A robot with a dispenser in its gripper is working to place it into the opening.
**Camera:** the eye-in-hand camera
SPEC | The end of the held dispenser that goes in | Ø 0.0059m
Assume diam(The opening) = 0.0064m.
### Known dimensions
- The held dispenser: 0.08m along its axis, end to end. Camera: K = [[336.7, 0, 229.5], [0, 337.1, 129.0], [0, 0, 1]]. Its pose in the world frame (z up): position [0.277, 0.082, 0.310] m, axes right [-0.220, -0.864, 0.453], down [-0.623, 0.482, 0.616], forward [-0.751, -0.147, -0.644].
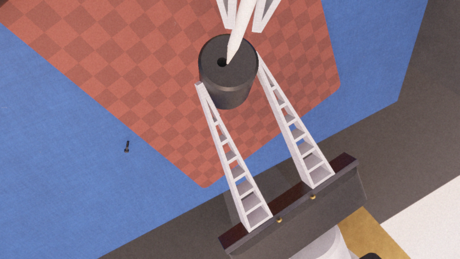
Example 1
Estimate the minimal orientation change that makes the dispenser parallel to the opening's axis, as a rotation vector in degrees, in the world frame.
[-1, 4, 2]
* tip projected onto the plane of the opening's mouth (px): (226, 68)
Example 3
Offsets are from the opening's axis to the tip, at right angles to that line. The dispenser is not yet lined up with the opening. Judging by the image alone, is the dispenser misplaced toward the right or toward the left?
Toward the right
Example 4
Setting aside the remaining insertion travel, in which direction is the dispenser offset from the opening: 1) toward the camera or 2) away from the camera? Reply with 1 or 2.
1
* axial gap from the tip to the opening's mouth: 8 mm
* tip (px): (227, 63)
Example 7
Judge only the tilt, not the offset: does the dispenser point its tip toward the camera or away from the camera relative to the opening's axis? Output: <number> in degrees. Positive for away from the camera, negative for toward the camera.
+2
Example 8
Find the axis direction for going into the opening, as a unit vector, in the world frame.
[-0.84, 0.00, -0.54]
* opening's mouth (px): (222, 62)
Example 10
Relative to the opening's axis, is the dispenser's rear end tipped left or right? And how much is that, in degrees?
4° right
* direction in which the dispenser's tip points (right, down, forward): [-0.12, 0.15, 0.98]
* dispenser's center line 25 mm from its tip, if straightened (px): (230, 45)
